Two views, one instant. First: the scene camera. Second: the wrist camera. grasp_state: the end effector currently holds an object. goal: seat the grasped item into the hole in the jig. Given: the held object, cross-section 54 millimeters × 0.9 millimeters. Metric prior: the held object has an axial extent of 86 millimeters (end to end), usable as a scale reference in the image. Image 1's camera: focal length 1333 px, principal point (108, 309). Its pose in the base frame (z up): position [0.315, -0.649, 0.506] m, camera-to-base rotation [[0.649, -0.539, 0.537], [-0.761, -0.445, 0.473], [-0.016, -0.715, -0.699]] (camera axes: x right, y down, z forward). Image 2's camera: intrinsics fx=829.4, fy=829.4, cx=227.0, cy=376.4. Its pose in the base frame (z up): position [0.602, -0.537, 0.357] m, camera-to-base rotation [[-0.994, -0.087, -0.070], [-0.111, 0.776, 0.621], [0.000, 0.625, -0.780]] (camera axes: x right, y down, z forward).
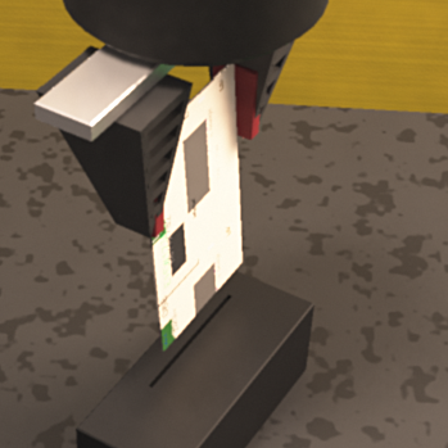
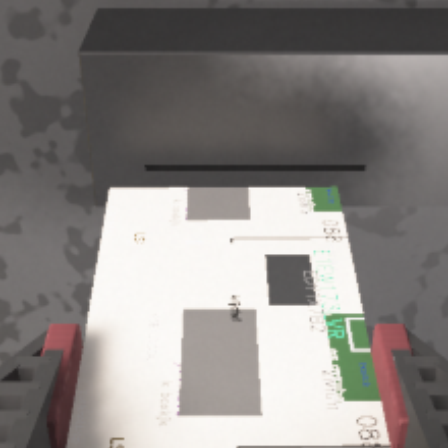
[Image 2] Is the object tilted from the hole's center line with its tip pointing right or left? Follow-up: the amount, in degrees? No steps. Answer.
Left, 1°
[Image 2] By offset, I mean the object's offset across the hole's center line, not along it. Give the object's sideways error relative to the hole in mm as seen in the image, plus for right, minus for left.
-8 mm
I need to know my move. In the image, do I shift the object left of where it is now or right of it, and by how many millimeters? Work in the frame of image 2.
Right of it, 8 mm
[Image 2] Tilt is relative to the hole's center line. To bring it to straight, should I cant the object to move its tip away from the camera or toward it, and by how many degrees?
Tip away from the camera, 5°
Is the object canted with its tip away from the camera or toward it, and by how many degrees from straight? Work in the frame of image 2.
Tip toward the camera, 5°
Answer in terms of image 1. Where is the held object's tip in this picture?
(203, 305)
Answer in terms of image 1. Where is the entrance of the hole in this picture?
(191, 339)
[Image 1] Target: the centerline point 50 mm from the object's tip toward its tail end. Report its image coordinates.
(195, 193)
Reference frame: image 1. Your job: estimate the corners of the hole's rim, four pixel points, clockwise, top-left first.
(227, 295), (230, 297), (153, 386), (149, 384)
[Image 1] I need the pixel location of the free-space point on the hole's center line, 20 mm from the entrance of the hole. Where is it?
(193, 299)
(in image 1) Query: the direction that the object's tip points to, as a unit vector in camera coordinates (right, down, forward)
[0.10, 0.74, 0.67]
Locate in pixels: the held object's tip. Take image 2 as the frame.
(223, 188)
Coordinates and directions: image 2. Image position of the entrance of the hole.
(255, 168)
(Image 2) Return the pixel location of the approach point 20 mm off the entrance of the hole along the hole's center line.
(257, 205)
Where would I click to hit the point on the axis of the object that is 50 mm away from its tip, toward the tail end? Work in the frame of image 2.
(226, 324)
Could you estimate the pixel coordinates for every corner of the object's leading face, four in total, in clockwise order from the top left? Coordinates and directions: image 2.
(115, 187), (331, 186), (330, 189), (116, 191)
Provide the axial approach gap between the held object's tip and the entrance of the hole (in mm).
11 mm
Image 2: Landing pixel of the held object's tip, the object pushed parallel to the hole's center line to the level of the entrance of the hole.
(223, 169)
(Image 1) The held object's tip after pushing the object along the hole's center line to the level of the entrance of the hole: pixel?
(202, 326)
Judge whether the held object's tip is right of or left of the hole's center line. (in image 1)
Right
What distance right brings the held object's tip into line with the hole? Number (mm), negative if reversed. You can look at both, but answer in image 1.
-4
